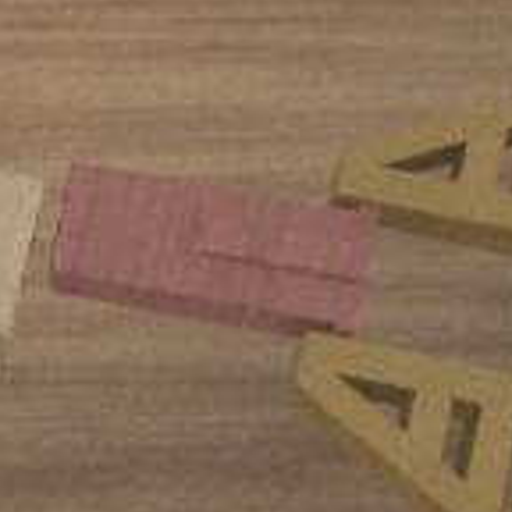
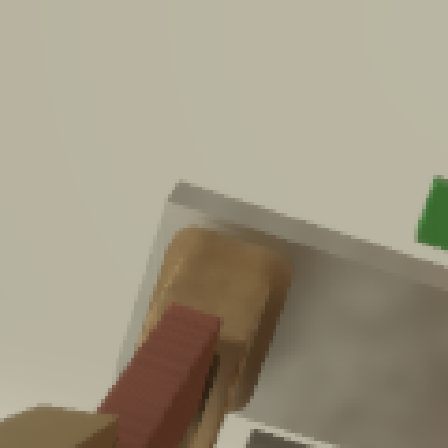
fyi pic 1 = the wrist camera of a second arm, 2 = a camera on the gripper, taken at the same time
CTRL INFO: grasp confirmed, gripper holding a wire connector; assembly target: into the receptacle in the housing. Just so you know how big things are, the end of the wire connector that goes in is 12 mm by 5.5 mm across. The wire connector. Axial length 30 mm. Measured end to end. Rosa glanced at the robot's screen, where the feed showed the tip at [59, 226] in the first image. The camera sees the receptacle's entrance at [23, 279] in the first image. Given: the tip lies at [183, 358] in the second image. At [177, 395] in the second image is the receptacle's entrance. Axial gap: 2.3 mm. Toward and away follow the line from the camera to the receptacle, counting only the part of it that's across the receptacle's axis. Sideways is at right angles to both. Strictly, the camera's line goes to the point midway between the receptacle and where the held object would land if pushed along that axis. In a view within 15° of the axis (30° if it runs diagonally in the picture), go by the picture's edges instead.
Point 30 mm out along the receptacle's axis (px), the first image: [326, 344]
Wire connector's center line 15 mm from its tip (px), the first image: [211, 253]
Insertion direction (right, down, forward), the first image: [-0.97, -0.22, 0.06]
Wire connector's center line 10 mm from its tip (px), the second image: [145, 420]
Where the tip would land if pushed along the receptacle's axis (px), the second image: [190, 345]
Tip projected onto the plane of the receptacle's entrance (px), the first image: [37, 221]
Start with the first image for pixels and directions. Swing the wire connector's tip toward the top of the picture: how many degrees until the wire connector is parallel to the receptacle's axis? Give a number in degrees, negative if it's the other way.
2
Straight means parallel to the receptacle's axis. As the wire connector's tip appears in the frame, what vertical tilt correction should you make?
Tip tilted up
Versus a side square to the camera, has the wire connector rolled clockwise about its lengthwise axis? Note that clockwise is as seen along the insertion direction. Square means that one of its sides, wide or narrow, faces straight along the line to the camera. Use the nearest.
Yes
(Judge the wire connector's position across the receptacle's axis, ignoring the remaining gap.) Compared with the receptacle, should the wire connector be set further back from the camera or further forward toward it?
Further forward
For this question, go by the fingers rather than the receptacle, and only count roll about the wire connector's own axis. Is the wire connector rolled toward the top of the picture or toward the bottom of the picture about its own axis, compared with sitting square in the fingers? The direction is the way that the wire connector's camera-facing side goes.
Up
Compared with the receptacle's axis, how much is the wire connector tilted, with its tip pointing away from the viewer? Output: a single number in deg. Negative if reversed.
4
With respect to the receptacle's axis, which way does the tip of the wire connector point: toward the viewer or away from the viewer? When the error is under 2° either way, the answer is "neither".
Away
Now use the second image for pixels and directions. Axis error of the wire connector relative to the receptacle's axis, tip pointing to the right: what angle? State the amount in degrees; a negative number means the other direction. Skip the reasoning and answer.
4
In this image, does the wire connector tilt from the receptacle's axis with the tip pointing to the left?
No
